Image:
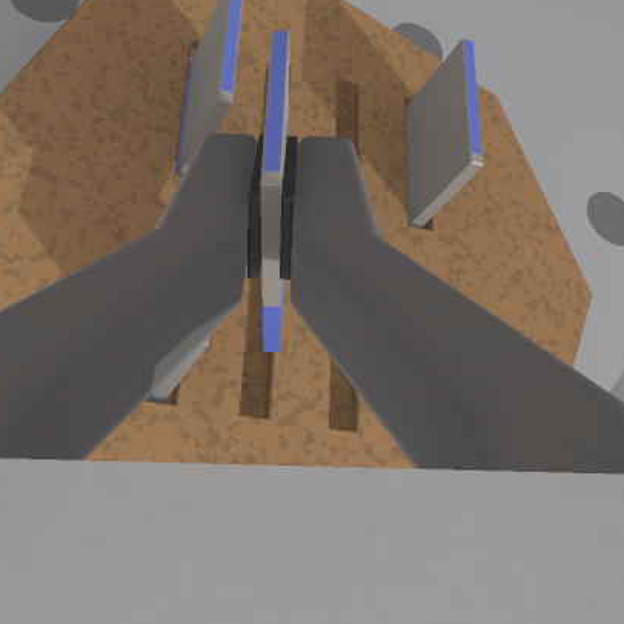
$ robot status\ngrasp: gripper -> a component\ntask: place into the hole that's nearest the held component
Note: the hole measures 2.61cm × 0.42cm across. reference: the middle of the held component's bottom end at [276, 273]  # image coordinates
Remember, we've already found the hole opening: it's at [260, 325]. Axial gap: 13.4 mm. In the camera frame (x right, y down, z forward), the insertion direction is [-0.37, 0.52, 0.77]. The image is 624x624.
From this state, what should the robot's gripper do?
Tilt the component's top 19° right and 10° down in the image, pivoting on its bottom. Shift the component 0.24 cm right and 0.19 cm down in the image. Then push it straight in.
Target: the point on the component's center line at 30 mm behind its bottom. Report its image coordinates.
[276, 113]
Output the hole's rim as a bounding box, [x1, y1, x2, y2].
[239, 241, 279, 417]
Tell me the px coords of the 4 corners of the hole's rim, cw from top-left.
[253, 241], [279, 246], [269, 417], [239, 413]
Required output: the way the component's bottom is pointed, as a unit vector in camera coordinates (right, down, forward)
[-0.04, 0.69, 0.72]
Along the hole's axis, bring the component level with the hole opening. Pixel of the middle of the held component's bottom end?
[245, 310]
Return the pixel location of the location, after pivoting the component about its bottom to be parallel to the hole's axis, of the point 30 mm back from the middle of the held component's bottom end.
[366, 161]
